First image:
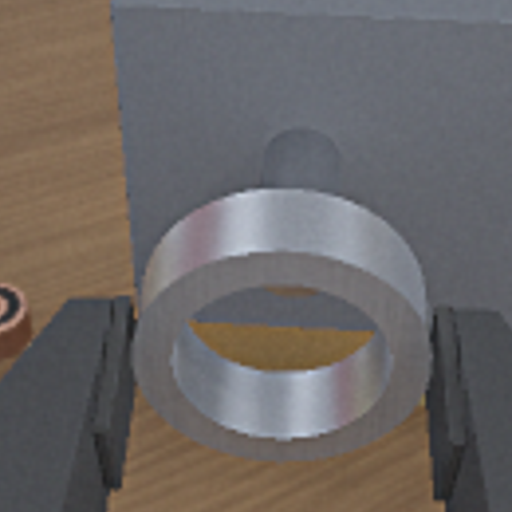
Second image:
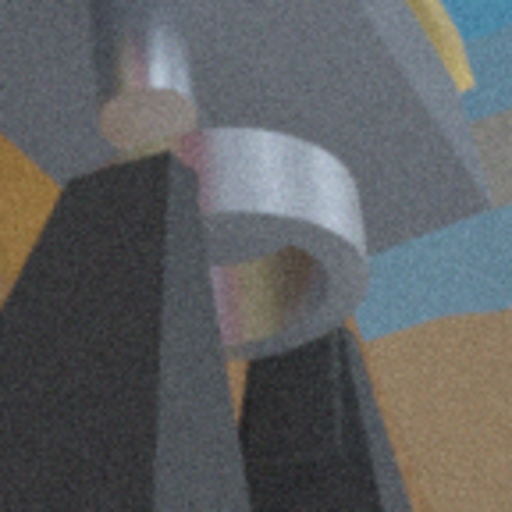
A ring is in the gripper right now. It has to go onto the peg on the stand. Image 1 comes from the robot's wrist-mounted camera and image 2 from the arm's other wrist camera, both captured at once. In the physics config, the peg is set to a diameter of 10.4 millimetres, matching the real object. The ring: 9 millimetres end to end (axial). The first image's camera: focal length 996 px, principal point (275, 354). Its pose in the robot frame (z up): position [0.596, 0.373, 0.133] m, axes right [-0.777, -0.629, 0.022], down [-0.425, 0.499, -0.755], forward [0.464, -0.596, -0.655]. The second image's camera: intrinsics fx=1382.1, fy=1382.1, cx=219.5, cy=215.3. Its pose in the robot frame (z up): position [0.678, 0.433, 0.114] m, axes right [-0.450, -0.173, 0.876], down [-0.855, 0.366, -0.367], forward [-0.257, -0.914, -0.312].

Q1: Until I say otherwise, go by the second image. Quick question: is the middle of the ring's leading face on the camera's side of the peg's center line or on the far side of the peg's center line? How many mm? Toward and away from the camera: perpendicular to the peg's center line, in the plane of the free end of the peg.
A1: 3 mm to the camera's side
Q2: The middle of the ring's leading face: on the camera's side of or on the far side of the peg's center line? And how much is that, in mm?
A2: 3 mm to the camera's side
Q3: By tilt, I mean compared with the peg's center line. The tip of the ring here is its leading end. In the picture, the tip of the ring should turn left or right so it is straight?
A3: left
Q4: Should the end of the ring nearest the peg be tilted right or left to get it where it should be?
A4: left
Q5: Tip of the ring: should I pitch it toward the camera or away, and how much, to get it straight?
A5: Away, 4°
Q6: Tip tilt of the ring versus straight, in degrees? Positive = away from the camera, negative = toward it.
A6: -4°
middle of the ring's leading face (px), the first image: (283, 302)
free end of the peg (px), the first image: (293, 262)
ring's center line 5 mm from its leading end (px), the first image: (282, 337)
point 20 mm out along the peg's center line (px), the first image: (283, 379)
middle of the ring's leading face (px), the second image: (213, 212)
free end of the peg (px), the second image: (148, 120)
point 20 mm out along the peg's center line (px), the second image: (167, 277)
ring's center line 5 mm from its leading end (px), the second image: (217, 256)
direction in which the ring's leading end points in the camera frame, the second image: [-0.07, -0.84, 0.54]
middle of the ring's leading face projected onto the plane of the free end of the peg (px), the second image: (196, 95)
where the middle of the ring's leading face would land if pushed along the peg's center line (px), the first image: (291, 218)
